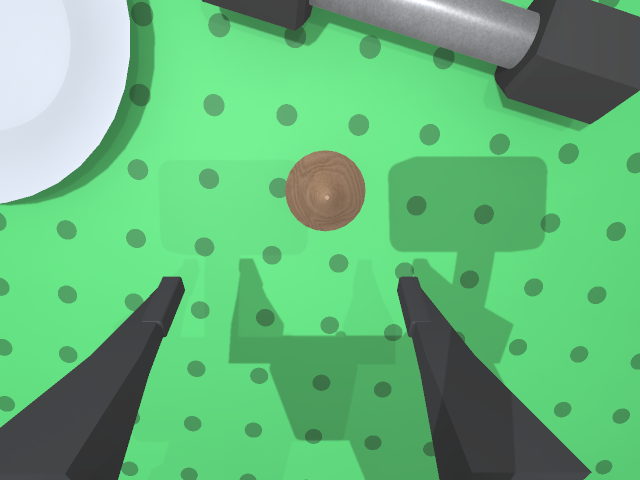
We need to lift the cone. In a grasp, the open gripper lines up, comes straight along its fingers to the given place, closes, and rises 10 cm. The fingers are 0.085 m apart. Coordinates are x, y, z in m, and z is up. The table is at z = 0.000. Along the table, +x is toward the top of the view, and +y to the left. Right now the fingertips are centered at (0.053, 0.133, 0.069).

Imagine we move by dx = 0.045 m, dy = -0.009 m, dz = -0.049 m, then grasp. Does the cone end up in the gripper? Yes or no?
No
